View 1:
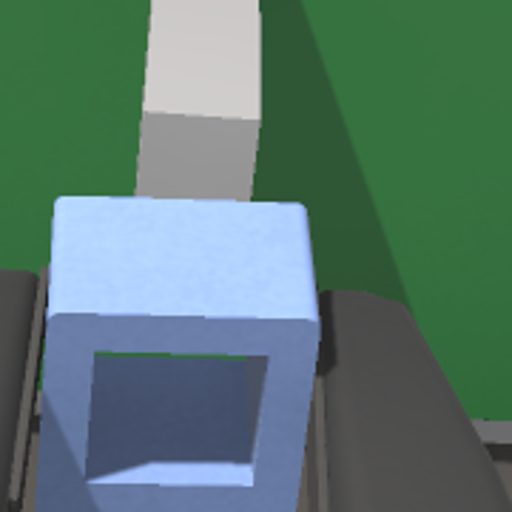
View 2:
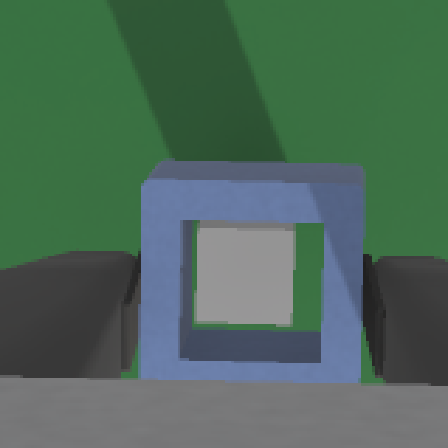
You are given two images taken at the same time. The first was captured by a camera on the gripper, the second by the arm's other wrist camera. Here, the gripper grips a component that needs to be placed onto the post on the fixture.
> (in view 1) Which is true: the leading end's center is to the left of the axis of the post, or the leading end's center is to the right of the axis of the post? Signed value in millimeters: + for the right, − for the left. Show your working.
Leading end at (173,296), post at (196,163)
Gap along the axis ≈ 11.4 mm
Pushed straight on, it lands at (178,199)
Its miss has a component of 17.2 px to the left
Scale that way ≈ 12.84 px/mm
Offset = 17.2 / 12.84 = 1.3 mm
Answer: -1.3

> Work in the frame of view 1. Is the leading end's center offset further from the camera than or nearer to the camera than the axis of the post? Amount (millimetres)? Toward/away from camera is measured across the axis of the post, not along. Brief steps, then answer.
Leading end at (173,296), post at (196,163)
Gap along the axis ≈ 11.4 mm
Pushed straight on, it lands at (178,199)
Its miss has a component of 35.9 px further from the camera
Scale that way ≈ 10.51 px/mm
Offset = 35.9 / 10.51 = 3.4 mm
Answer: further, 3.4 mm

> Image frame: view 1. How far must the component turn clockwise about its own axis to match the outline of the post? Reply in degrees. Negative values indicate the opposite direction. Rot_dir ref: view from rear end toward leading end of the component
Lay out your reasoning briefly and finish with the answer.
Across its leading end, its midline runs from (48,292) to (295,299)
Matched to the post, that would run from (48,291) to (295,300)
So it's rolled about 1° anticlockwise
Answer: 1
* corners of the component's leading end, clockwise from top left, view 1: (54,192), (308,201), (283,393), (42,388)
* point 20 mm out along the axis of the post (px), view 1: (190,340)
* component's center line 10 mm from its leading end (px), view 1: (175,395)
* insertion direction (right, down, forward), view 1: [-0.04, -0.41, 0.91]
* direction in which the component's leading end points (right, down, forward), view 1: [-0.08, -0.43, 0.90]
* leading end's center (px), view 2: (258,264)
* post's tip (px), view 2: (245,276)
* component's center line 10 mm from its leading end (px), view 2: (252,286)
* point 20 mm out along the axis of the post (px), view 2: (243,325)
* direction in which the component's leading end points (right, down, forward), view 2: [0.07, -0.19, 0.98]
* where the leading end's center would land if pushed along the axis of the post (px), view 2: (258,240)
